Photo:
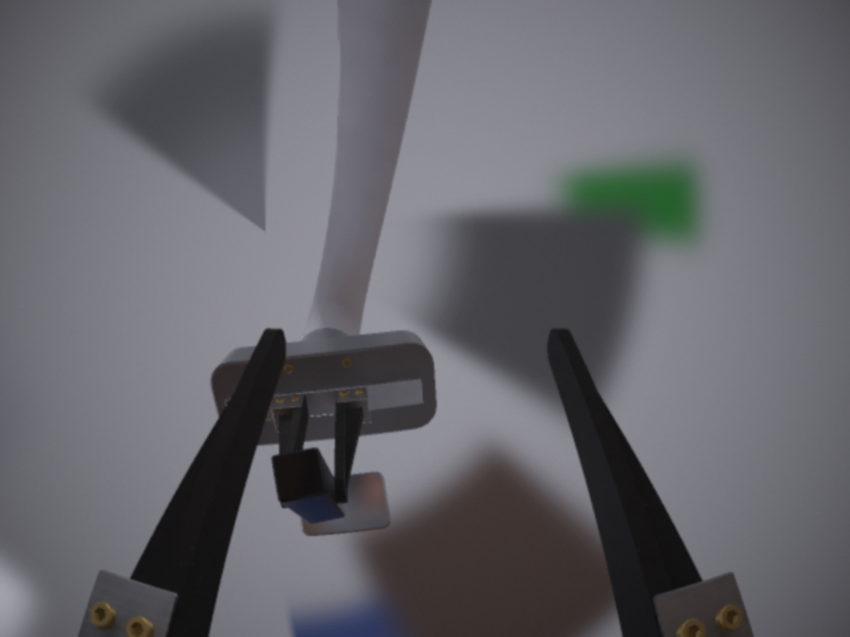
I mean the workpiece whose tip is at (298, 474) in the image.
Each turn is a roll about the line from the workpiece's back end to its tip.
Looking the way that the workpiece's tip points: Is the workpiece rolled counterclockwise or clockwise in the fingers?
clockwise

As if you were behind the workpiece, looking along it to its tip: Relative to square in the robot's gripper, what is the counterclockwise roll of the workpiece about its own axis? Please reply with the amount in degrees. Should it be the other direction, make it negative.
-6

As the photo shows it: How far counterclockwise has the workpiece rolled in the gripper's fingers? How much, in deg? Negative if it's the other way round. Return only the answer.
+6

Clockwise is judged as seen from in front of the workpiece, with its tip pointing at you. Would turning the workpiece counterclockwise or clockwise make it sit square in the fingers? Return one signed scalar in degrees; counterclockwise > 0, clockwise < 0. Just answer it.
-6
